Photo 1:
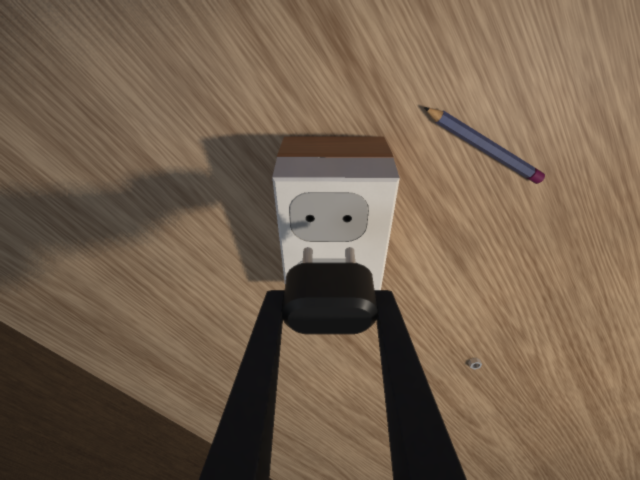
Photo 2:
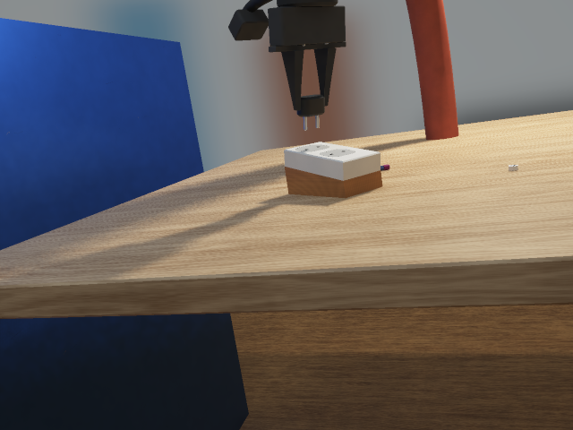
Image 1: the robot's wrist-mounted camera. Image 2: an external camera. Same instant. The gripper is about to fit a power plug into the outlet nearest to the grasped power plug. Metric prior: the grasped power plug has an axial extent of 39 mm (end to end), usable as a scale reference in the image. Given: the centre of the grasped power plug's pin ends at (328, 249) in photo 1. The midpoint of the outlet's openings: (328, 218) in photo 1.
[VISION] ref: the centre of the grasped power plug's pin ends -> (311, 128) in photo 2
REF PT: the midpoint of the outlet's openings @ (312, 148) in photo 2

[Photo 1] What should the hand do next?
It's lined up and straight, so push it straight in.
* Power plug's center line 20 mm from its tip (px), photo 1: (329, 282)
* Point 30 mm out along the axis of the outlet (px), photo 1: (328, 259)
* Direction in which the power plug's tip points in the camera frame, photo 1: [0.00, -0.66, 0.75]
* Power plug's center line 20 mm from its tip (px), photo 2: (310, 112)
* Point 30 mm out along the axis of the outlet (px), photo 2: (311, 123)
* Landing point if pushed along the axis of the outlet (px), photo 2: (312, 148)
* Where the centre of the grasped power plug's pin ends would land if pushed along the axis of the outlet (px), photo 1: (328, 218)
